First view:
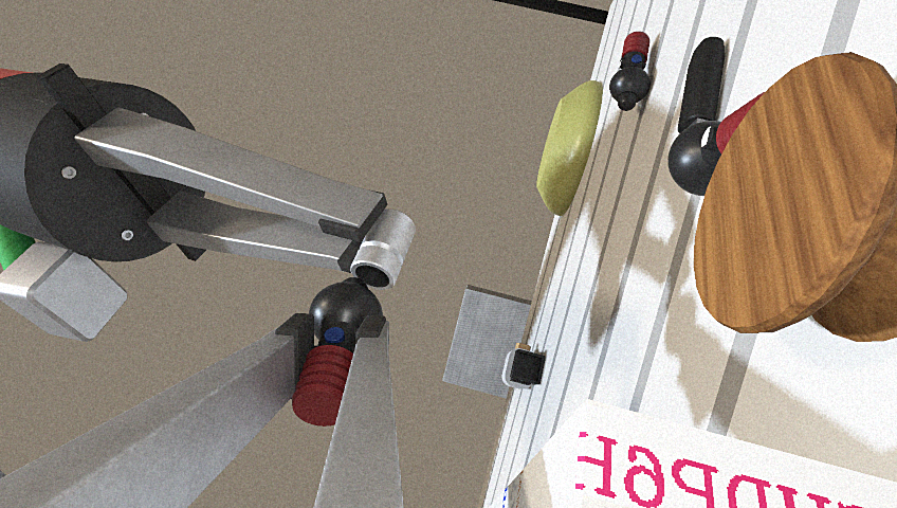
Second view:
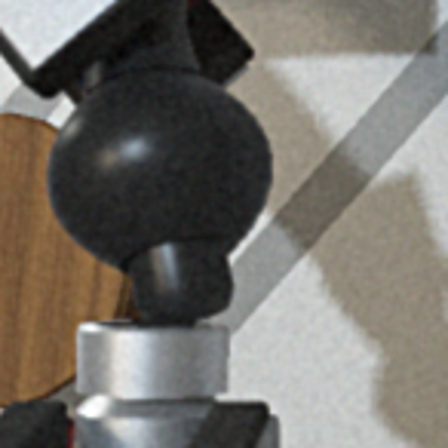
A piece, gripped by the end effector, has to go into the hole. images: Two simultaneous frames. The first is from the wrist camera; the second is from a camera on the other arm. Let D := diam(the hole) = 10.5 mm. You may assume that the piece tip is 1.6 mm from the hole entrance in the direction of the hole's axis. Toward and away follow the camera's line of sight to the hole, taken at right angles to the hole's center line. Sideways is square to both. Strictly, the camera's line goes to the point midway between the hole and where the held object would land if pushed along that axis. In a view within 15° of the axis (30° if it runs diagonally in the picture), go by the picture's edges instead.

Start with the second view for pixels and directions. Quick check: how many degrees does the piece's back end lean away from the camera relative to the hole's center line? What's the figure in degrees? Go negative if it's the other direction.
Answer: 18
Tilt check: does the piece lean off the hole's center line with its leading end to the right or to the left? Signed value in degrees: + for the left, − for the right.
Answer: -12
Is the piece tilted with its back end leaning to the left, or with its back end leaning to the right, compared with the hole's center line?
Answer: left
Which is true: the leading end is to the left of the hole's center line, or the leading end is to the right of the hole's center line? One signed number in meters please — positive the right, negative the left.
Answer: 0.0031
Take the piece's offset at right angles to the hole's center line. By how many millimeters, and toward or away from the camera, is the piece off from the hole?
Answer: 7.6 mm toward the camera.
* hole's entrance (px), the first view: (372, 276)
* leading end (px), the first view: (354, 286)
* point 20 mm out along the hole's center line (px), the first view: (348, 332)
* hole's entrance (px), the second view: (154, 324)
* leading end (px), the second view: (188, 312)
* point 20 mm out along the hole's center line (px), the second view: (160, 119)
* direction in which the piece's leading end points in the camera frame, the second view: [0.24, 0.93, -0.28]
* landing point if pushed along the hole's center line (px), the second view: (188, 329)
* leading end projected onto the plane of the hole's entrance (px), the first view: (356, 282)
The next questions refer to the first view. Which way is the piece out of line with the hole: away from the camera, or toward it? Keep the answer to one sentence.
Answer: It is out of line away from the camera.
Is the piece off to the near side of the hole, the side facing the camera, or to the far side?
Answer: far
